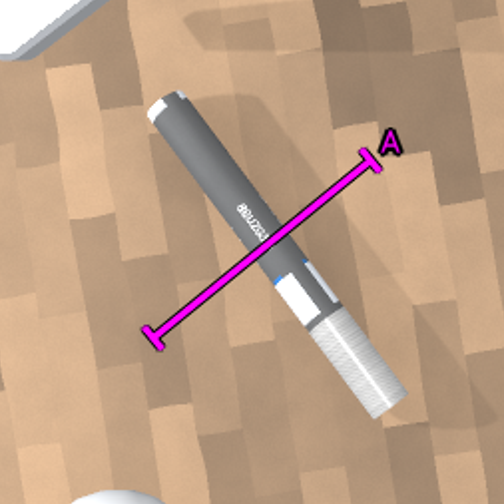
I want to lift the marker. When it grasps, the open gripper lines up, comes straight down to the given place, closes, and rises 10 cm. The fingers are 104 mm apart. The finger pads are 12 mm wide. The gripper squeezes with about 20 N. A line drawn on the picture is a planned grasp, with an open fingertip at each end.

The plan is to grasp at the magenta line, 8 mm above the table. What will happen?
It's held firmly, and lifts cleanly.
